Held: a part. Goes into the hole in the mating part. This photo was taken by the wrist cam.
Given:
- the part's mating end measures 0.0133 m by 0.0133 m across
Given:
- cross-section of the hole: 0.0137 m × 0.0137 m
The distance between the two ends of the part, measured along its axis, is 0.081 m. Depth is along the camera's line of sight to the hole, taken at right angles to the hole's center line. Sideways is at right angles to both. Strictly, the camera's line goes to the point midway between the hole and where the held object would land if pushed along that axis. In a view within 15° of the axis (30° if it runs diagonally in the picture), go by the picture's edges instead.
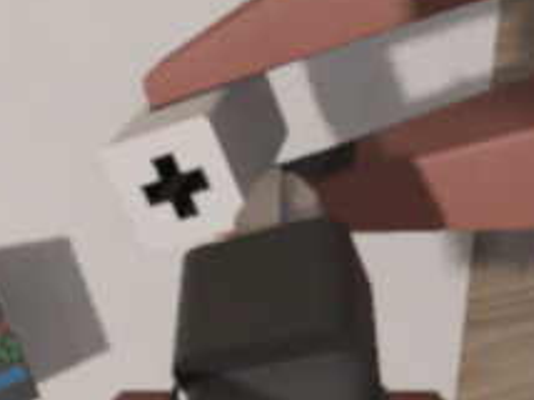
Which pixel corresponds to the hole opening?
[175, 187]
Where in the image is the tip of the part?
[279, 180]
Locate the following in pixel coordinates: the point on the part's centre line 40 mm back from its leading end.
[279, 387]
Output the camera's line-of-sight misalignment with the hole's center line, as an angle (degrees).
28.5°
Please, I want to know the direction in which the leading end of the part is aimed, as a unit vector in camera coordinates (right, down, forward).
[0.00, -0.75, 0.66]
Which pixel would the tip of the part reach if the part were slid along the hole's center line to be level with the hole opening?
[297, 137]
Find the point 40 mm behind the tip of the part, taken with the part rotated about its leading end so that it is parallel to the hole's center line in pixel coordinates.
[225, 308]
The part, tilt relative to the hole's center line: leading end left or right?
Left
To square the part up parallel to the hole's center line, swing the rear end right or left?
Left
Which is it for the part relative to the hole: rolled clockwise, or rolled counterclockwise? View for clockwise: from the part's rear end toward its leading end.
Clockwise
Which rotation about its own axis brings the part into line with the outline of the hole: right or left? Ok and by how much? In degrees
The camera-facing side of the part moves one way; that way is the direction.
Left, 3.9°
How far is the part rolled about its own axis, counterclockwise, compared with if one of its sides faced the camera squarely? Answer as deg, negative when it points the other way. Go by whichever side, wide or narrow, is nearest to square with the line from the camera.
18.9
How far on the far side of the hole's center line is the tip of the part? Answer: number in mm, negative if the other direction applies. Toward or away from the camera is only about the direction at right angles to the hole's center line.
-21
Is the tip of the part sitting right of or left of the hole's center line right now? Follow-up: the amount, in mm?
Right, 15 mm
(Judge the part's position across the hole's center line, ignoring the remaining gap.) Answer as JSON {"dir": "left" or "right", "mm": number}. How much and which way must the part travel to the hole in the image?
{"dir": "left", "mm": 15}
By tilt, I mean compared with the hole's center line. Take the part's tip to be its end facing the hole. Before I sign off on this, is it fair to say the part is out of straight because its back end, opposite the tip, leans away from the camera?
Yes
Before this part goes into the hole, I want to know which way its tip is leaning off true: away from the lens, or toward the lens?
Toward the lens
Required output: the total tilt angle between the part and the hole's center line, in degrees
21.3°
